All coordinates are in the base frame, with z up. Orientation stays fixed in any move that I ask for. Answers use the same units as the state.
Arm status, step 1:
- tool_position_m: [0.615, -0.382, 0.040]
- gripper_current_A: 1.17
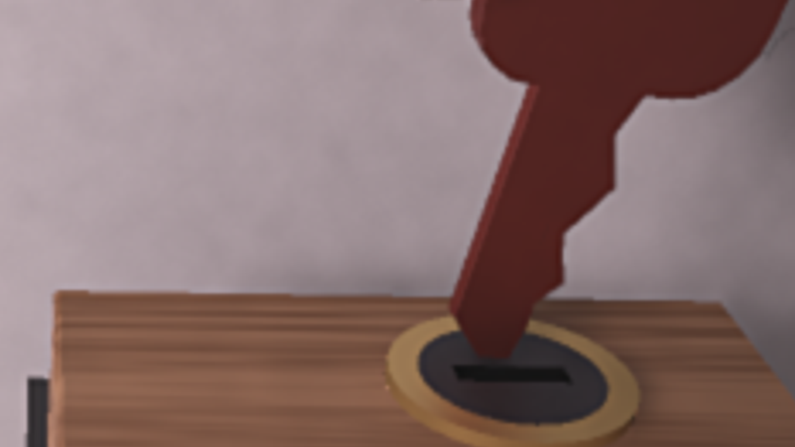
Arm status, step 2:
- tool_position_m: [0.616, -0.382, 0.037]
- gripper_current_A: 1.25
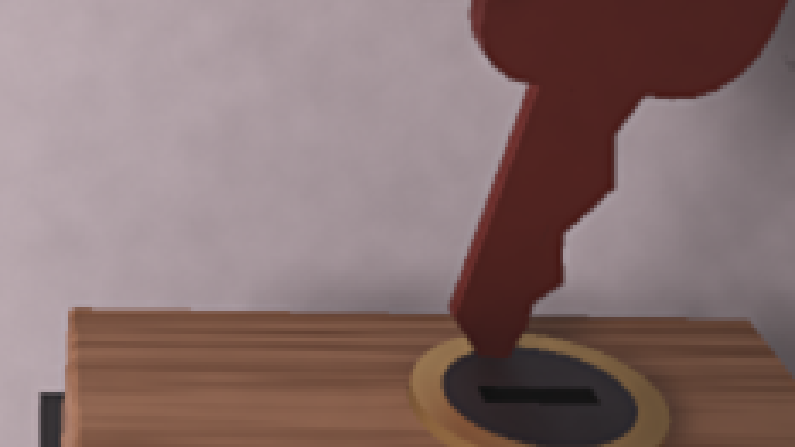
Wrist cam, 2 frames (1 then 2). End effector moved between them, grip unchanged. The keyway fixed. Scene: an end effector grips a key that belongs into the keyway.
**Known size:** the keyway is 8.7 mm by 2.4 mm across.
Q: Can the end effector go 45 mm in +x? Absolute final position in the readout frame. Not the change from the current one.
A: [0.661, -0.382, 0.037]

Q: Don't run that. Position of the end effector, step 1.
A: [0.615, -0.382, 0.040]
